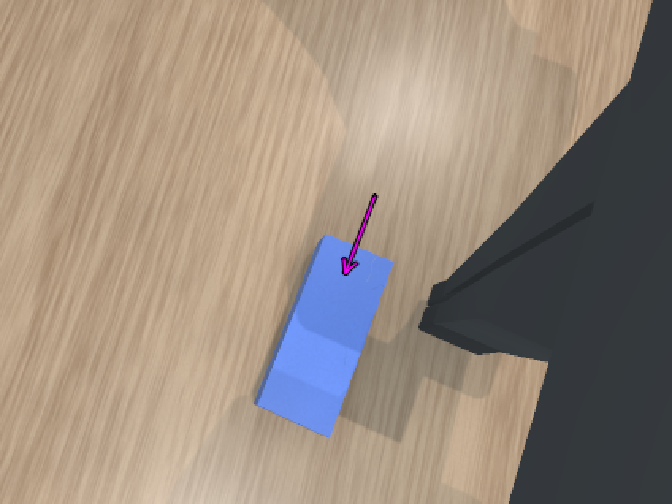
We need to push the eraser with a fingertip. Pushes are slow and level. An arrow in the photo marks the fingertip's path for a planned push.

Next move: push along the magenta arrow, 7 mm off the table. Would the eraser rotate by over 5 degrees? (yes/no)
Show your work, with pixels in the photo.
The push goes from [374, 196] to [345, 273].
In the photo, it goes mostly down.
The center of mass is at [323, 333].
The push's line passes through the center of mass.
Pushing down, through the center of mass, slides it with almost no turn.
Answer: no
